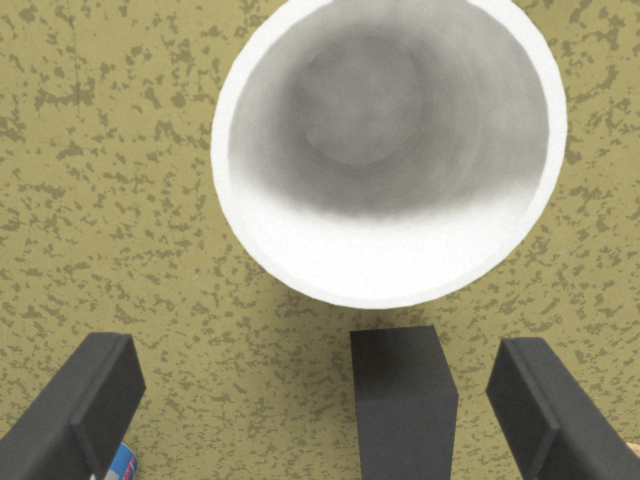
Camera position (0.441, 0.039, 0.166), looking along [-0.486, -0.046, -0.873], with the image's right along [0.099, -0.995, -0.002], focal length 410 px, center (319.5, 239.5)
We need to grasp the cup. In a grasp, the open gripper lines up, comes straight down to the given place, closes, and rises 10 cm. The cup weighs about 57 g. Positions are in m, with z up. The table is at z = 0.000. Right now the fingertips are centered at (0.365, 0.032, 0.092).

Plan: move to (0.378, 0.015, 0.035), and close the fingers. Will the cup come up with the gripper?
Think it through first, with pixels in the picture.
Open fingertips: (248, 218) and (493, 221)
Their height above the table: 0.035 m
Way in: clear.
The fingers overlap it by 0.043 m from their tips.
They only catch its edge, so the first finger pushes it aside.
Answer: No
